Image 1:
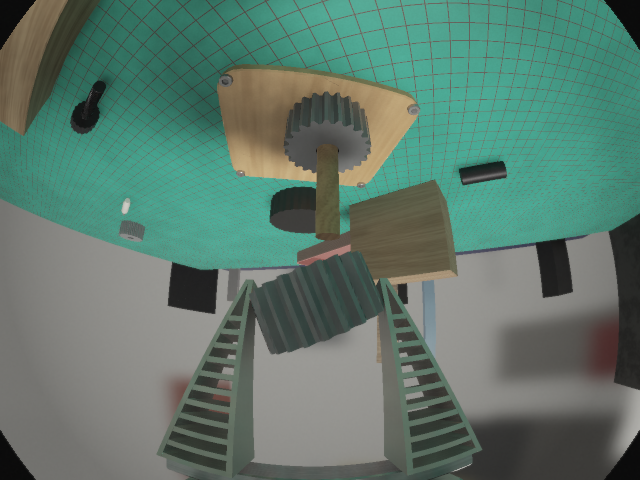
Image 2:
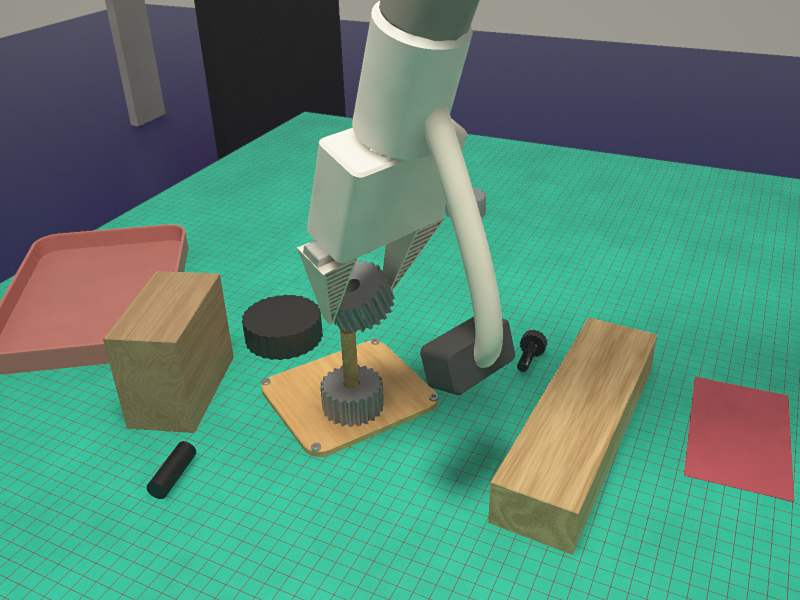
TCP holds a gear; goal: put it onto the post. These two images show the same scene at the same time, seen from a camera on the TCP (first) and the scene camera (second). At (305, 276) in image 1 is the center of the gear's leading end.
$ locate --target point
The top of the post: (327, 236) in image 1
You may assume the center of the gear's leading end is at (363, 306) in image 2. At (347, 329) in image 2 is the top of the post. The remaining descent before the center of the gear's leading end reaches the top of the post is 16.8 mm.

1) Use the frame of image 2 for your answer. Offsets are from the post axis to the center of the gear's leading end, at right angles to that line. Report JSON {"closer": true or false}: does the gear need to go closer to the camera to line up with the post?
{"closer": false}
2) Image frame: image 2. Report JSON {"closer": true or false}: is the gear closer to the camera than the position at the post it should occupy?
{"closer": true}
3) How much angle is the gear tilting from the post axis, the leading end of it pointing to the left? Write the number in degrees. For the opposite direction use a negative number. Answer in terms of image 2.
-18
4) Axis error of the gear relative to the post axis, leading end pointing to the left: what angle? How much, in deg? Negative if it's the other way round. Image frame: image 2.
-18
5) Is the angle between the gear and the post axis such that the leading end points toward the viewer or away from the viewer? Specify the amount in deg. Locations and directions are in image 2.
away, 14°
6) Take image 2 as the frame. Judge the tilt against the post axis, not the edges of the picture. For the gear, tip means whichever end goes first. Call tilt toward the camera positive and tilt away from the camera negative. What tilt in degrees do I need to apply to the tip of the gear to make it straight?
+14°
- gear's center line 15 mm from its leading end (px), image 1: (322, 317)
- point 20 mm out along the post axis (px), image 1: (327, 288)
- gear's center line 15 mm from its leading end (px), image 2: (354, 290)
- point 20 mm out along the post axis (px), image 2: (345, 302)
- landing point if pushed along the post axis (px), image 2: (364, 329)
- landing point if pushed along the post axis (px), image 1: (307, 230)
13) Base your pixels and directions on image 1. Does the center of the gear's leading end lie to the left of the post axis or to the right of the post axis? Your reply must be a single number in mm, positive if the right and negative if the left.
-7.8
